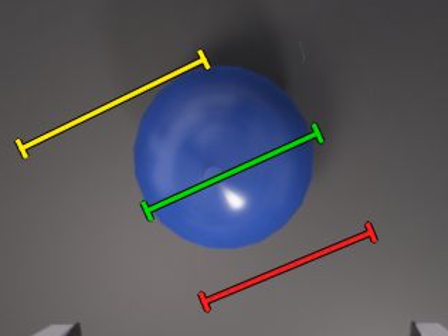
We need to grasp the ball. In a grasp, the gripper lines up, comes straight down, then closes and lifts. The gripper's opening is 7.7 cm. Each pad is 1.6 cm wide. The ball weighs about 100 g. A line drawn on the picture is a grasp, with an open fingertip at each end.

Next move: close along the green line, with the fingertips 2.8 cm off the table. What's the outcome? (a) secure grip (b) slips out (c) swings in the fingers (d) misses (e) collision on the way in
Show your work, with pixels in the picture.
Open fingertips: [147, 210] and [317, 133]
Way in: clear.
The fingers overlap it by 4.1 cm from their tips.
Width at the pads: 6.9 cm
Once gripped, the pads press on it head-on.
Weight: about 100 g
Center of mass: [224, 160], 0.6 cm horizontally from the middle of where it's gripped
The pads can hold that.
Answer: a
